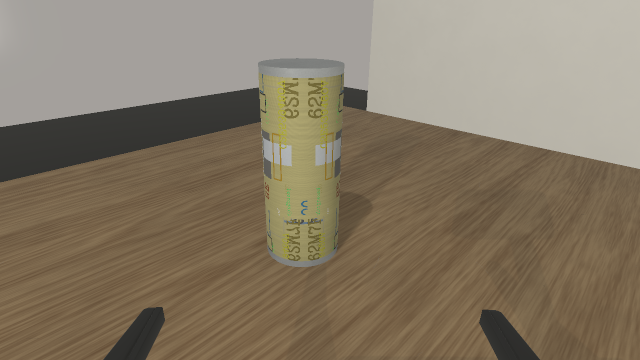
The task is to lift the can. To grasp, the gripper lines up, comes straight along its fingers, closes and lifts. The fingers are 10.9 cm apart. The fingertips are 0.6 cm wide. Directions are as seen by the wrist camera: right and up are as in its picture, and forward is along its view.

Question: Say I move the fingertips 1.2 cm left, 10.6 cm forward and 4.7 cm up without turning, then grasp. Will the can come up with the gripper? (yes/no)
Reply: no

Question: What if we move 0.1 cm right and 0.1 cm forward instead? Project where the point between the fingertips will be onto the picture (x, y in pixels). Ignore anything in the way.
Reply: (325, 313)

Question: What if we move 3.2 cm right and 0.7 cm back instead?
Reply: (420, 321)
